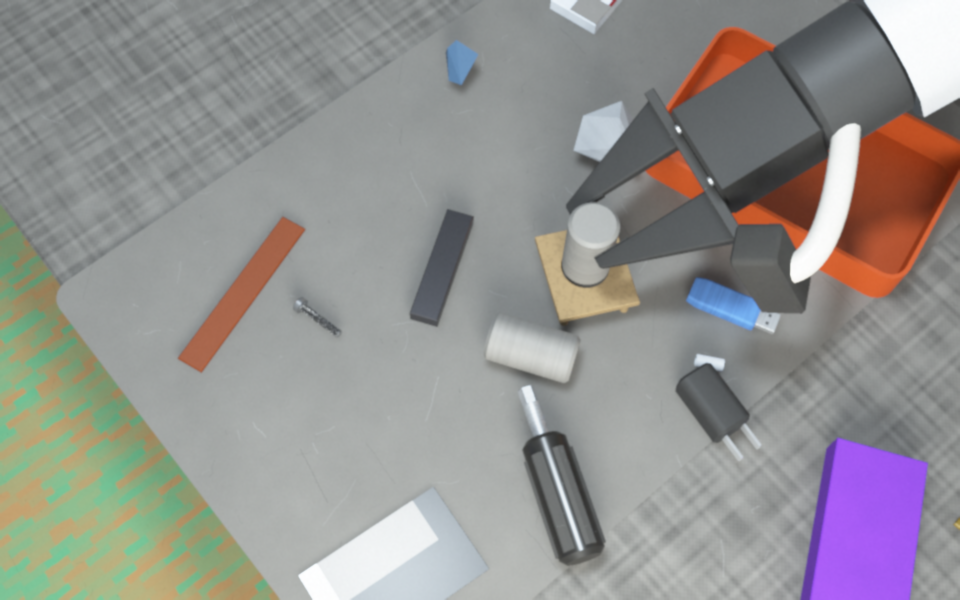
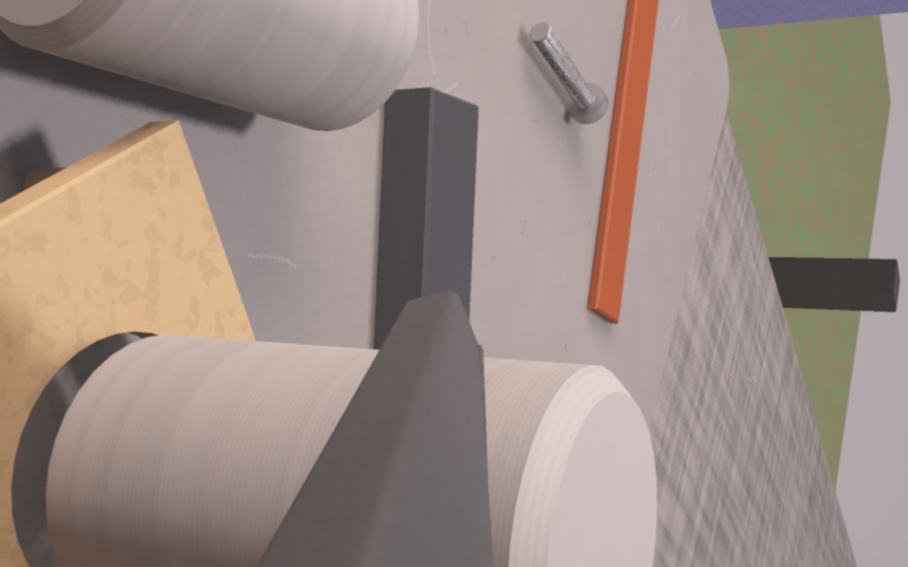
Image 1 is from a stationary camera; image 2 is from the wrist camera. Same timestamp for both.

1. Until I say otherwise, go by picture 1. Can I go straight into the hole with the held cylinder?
Yes. It's lined up and straight, so slide it straight in.
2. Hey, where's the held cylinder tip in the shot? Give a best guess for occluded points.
x=585, y=264
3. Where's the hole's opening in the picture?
x=585, y=265
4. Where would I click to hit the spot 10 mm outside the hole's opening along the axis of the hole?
x=587, y=258
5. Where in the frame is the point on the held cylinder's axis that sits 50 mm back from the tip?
x=594, y=223
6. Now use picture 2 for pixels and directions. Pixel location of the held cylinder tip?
x=145, y=470
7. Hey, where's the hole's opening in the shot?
x=129, y=467
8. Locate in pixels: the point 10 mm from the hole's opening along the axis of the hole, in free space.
x=201, y=479
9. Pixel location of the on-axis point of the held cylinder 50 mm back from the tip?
x=605, y=543
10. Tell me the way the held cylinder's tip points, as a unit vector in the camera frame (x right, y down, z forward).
[-0.87, -0.03, 0.49]
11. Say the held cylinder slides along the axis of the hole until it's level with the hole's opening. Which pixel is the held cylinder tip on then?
x=129, y=467
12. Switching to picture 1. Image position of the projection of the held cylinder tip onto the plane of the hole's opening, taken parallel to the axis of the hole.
x=585, y=265
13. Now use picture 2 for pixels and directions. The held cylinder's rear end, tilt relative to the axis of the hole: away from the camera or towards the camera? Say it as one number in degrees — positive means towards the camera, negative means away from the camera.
-1
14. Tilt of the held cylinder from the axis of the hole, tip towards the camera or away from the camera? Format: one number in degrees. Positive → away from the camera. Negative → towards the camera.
-1
